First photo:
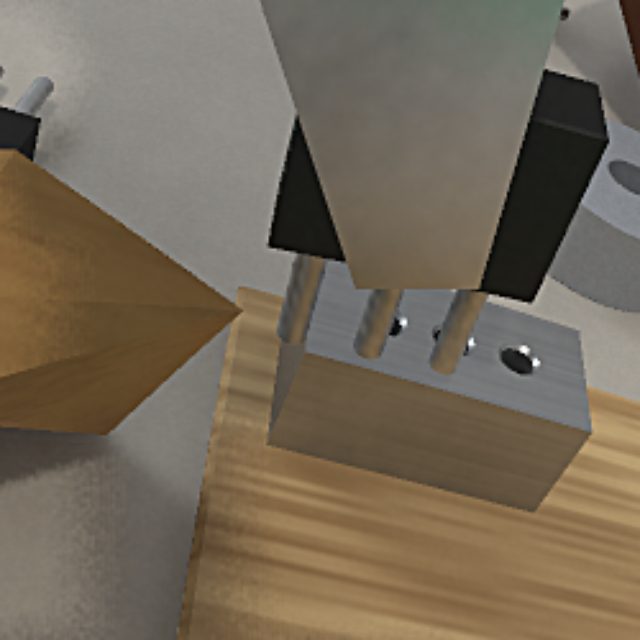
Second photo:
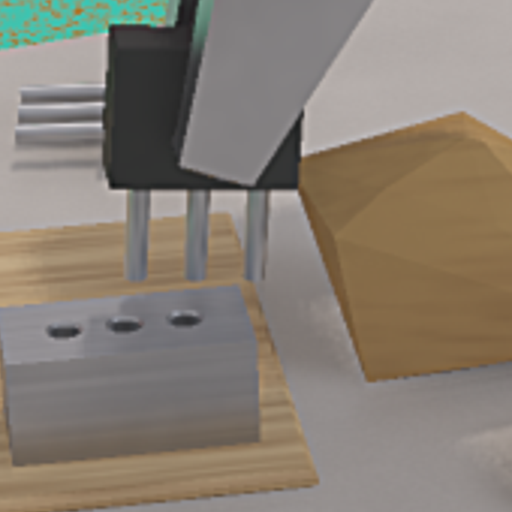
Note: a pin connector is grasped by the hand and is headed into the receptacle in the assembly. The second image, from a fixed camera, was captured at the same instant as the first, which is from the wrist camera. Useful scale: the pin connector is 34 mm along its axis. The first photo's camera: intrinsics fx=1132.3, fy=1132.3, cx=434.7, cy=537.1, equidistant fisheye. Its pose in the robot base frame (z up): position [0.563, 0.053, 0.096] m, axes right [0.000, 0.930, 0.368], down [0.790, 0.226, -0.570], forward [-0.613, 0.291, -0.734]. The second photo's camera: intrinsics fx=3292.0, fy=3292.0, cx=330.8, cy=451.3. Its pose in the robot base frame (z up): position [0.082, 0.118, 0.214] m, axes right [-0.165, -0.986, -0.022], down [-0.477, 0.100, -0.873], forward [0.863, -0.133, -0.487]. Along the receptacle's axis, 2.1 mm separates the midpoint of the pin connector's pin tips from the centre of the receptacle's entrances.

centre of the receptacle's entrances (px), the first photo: (453, 339)
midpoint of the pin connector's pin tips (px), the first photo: (368, 348)
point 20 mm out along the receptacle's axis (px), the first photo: (529, 203)
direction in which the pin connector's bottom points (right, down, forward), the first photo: [-0.27, 0.56, 0.78]
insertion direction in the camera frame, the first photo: [-0.37, 0.57, 0.73]
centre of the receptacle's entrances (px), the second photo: (124, 324)
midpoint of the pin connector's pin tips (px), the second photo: (194, 276)
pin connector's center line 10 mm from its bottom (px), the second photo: (198, 207)
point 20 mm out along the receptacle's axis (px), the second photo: (116, 185)
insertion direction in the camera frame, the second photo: [0.02, 0.87, 0.49]
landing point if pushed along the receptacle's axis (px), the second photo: (195, 291)
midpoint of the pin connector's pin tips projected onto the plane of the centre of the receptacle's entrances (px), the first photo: (361, 362)
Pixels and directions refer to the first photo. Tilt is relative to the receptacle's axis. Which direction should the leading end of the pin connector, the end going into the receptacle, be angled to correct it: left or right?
left
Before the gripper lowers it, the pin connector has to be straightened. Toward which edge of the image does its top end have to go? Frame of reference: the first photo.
Right
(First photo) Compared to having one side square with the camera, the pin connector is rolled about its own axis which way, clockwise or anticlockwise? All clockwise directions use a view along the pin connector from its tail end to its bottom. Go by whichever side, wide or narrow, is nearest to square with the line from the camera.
anticlockwise
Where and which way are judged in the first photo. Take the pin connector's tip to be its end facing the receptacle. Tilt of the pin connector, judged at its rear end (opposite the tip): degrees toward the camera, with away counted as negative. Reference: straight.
3.7°
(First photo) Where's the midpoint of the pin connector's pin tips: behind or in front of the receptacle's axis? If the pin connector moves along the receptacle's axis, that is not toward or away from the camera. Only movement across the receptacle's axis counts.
in front
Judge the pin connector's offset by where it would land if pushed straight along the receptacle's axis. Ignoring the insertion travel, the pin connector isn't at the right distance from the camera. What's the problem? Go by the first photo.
It's too close to the camera.
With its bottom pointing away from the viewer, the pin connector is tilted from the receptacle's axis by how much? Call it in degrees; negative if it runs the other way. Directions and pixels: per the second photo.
-2.6
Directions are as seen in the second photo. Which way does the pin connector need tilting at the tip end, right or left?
Right
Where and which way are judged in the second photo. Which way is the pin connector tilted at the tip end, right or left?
Left
